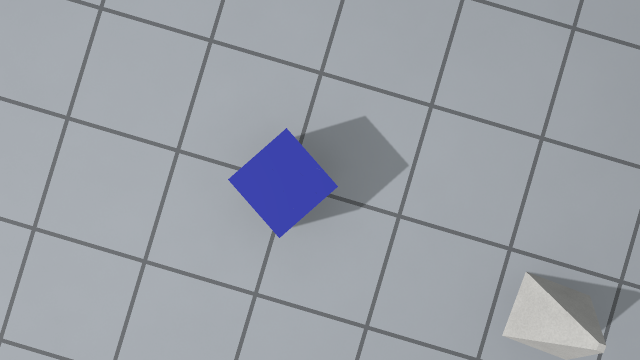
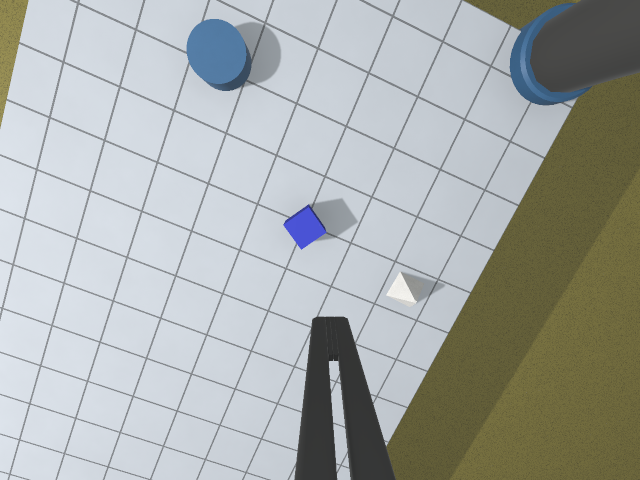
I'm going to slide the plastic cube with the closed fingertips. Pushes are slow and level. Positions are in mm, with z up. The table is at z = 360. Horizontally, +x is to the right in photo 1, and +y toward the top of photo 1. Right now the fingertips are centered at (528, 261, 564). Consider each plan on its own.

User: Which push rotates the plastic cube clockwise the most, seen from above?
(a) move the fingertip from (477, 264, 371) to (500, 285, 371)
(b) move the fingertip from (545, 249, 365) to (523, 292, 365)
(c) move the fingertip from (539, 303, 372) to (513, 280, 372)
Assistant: (a)

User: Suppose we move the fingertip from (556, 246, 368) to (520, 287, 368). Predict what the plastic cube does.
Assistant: It slides, and turns counterclockwise by about 35° (seen from above).

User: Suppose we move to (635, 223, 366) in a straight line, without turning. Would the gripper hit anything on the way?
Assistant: Yes

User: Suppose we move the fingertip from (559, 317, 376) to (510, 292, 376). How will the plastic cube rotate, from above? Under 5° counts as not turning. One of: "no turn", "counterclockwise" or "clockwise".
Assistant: counterclockwise

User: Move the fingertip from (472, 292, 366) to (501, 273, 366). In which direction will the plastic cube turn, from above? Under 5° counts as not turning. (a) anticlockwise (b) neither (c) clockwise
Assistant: a
